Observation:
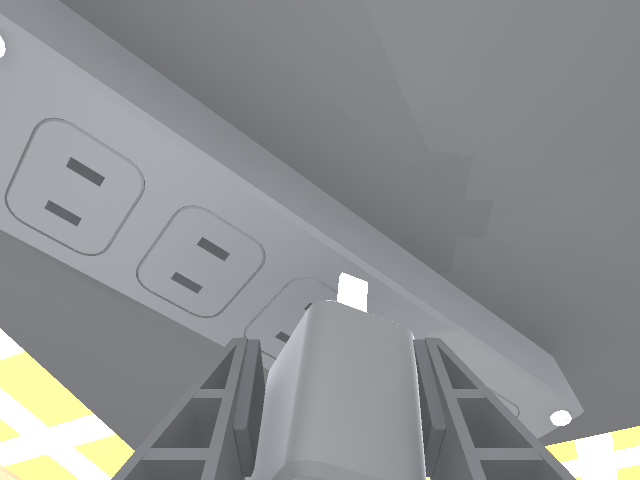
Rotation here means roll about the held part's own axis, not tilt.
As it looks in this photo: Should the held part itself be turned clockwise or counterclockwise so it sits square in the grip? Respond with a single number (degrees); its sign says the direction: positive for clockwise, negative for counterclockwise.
-23
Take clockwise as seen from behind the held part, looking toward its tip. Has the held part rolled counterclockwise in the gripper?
no
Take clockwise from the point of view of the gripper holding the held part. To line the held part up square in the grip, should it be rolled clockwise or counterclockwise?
counterclockwise
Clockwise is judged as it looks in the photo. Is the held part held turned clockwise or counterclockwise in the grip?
clockwise
